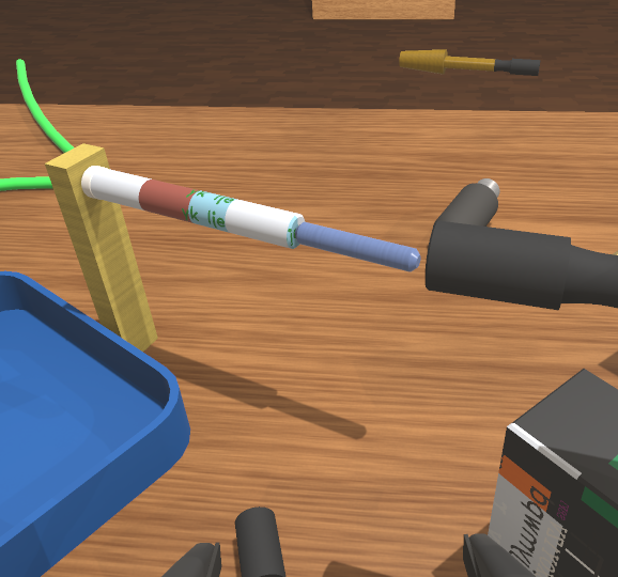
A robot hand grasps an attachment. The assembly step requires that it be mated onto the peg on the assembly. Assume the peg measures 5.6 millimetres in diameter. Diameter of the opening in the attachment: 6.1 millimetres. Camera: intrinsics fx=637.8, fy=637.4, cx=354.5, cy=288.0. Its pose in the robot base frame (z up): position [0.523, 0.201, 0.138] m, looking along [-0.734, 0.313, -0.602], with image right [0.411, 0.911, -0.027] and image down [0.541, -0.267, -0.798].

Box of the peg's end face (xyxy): [415, 255, 420, 267]
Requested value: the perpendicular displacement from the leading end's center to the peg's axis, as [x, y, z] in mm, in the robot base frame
[-26.8, 32.4, -32.6]
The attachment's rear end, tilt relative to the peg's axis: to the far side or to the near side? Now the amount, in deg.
8° to the far side
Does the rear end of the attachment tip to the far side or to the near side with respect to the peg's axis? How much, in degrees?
8° to the far side
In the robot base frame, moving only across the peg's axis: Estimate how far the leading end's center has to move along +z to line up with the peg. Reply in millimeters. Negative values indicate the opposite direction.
-33
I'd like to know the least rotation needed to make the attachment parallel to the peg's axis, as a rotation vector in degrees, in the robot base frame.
[0, 0, -9]
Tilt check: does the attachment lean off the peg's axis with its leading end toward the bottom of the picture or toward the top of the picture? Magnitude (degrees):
6° down
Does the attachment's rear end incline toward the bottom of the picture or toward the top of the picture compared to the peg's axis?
Up
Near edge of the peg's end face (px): [416, 261]
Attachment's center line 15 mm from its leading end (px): [539, 270]
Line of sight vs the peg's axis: 73°
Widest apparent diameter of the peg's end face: 13 px
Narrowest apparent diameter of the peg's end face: 4 px
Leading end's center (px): [431, 255]
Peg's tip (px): [418, 261]
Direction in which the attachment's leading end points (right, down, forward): [-0.96, -0.15, 0.24]
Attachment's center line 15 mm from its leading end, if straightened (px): [536, 280]
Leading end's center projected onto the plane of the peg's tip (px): [323, 229]
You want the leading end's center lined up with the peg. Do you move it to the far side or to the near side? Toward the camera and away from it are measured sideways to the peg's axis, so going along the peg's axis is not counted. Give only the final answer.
Far side
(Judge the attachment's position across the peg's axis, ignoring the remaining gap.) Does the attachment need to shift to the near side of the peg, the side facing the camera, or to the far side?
far
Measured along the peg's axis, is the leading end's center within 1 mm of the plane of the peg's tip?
No
